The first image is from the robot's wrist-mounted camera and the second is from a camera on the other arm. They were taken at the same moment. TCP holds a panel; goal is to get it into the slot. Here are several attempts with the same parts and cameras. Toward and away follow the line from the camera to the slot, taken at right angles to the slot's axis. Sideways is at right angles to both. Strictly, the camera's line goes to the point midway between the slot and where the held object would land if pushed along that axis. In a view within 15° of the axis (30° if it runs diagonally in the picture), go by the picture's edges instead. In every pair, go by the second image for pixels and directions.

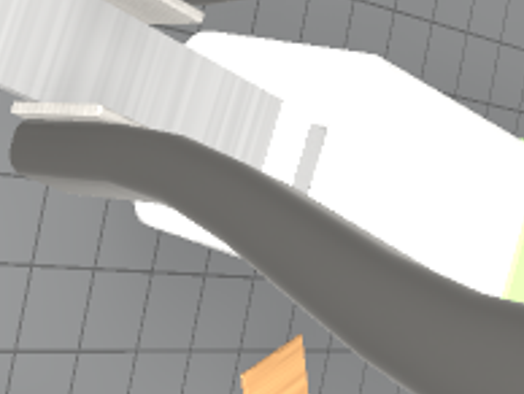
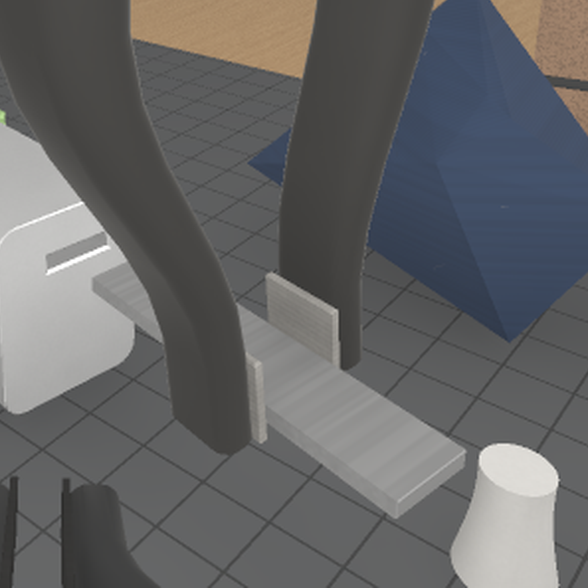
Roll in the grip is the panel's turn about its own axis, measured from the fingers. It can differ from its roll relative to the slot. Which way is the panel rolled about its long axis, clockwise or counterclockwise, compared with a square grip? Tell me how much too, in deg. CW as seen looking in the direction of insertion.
5.9° clockwise

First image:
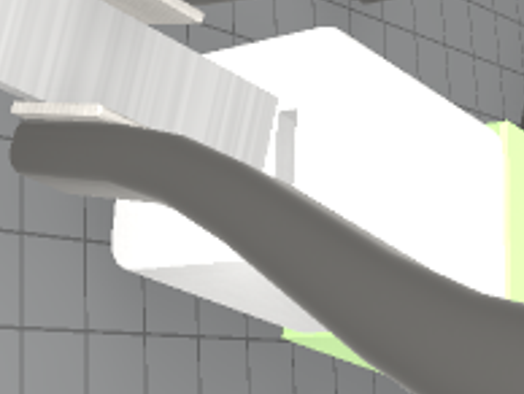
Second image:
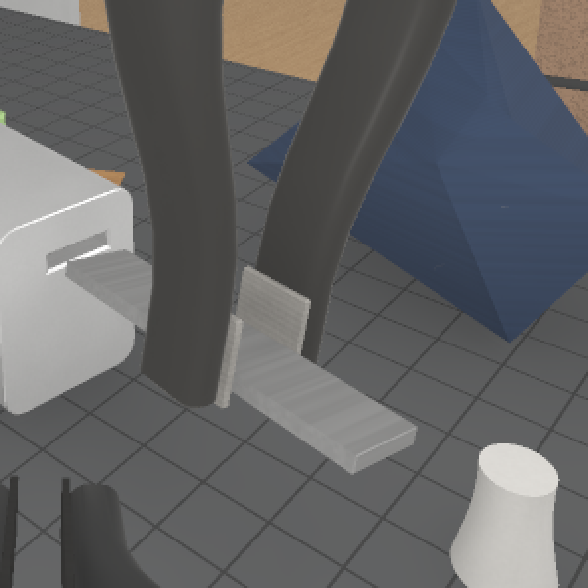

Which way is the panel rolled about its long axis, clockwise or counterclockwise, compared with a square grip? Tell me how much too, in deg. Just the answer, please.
0.0°

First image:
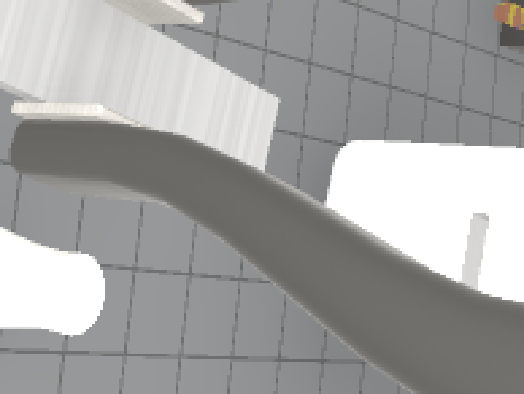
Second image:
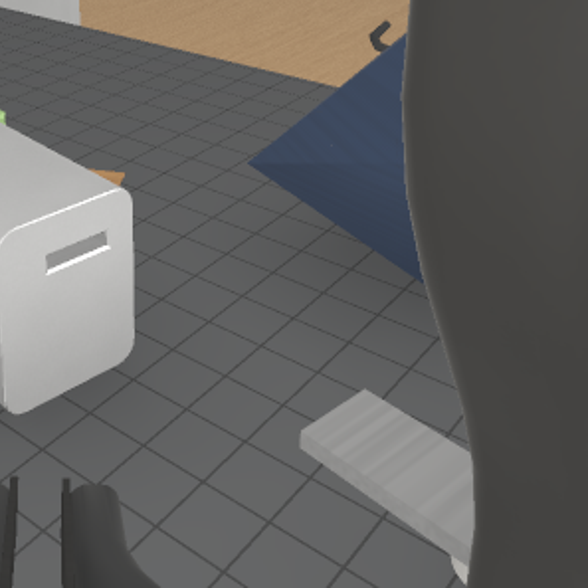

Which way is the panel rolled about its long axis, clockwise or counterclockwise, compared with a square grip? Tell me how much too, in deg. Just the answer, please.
0.0°

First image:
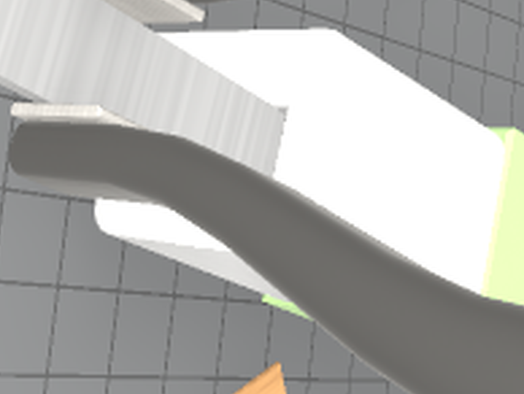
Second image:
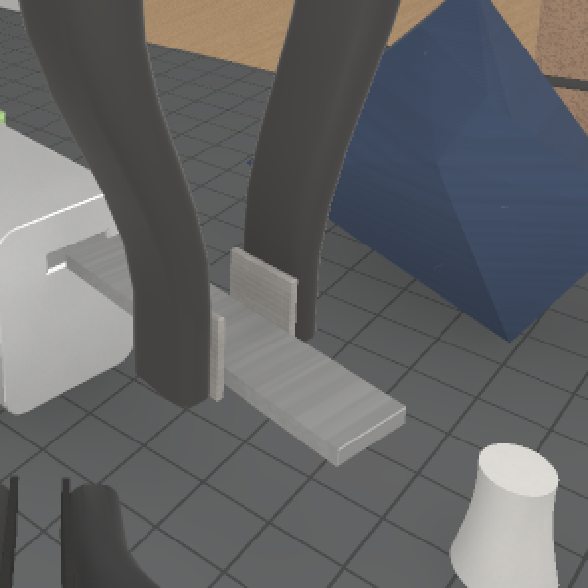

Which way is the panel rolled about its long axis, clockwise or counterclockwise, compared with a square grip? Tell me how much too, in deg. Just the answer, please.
0.0°
